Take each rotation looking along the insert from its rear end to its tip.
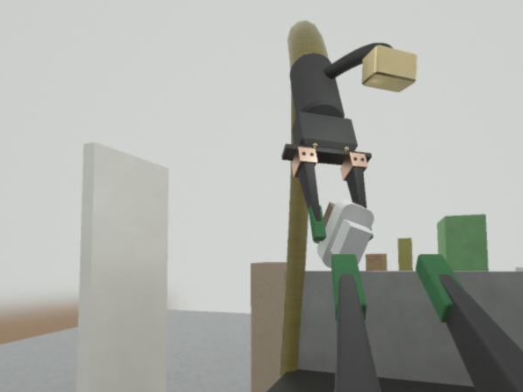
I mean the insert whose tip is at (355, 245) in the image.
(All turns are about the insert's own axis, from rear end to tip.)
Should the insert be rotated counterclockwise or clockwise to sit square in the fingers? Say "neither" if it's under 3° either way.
Clockwise
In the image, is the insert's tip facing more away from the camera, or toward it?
Toward
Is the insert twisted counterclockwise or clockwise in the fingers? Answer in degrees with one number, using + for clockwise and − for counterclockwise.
-16
